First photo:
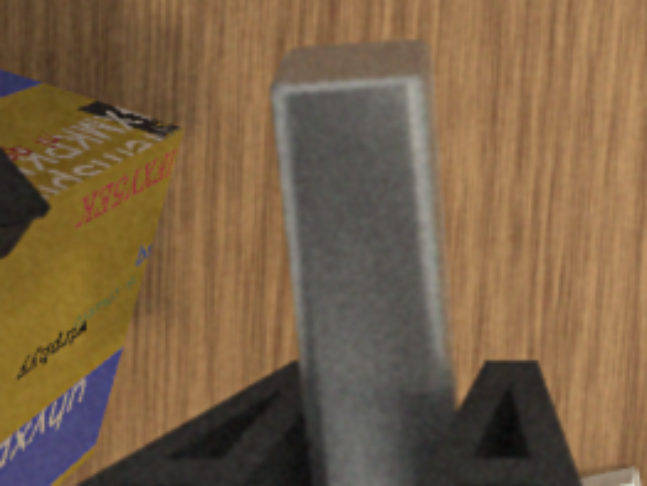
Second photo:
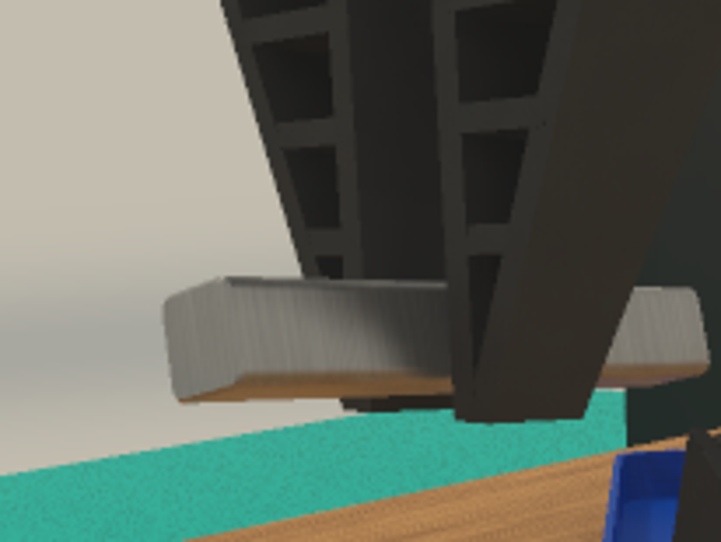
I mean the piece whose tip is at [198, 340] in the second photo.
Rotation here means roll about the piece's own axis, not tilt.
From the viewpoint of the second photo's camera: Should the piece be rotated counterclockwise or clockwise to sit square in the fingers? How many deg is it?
clockwise, 14.0°
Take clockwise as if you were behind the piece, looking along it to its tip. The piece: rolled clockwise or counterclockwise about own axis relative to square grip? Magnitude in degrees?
clockwise, 14.0°
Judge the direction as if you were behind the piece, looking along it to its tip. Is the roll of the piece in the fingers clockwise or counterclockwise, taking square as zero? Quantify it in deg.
clockwise, 14.0°
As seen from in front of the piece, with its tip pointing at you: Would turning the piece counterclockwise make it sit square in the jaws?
no
